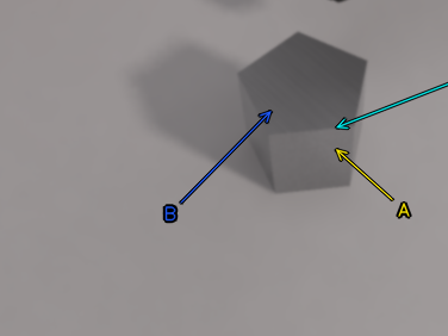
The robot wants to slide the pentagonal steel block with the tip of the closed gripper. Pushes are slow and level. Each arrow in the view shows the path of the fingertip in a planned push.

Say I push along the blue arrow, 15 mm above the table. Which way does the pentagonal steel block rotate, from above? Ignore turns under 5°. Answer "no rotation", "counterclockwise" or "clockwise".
clockwise
